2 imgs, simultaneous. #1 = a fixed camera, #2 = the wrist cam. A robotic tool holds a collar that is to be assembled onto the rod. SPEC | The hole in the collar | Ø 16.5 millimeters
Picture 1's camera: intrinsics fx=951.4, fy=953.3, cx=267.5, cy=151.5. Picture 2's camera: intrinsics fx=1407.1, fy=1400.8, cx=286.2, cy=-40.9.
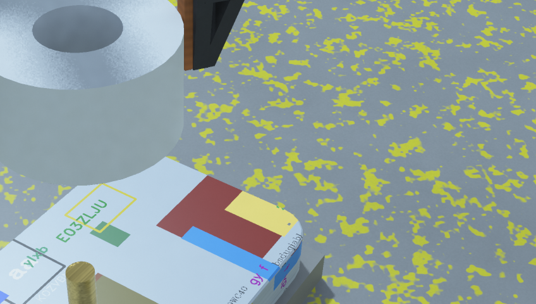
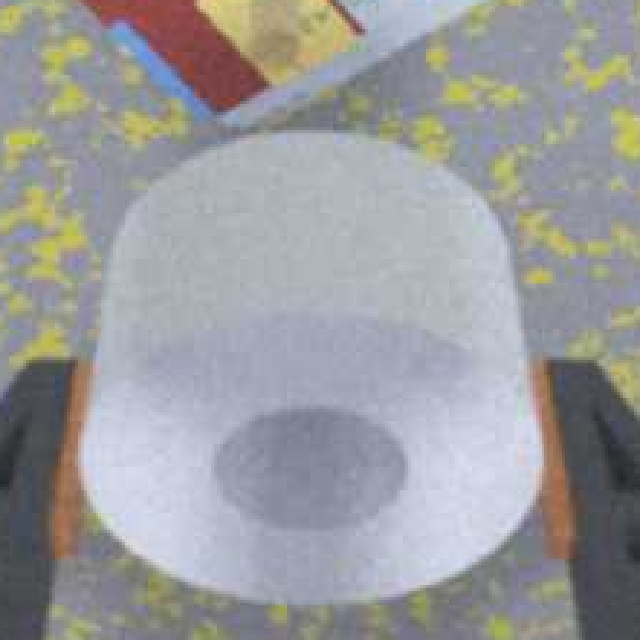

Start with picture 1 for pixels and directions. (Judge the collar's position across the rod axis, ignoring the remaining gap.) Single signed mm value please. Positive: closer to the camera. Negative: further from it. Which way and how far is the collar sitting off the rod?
-2.5

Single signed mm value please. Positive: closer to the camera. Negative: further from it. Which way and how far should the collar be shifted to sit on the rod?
2.5
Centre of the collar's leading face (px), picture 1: (85, 121)
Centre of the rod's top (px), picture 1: (80, 271)
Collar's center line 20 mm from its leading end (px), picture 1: (78, 35)
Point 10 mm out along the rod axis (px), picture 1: (77, 239)
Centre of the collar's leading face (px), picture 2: (309, 281)
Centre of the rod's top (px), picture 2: (273, 50)
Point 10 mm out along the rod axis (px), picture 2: (272, 102)
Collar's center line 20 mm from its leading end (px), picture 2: (310, 454)
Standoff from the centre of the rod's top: 39.5 mm
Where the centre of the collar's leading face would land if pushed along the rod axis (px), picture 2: (308, 39)
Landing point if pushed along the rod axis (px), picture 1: (96, 262)
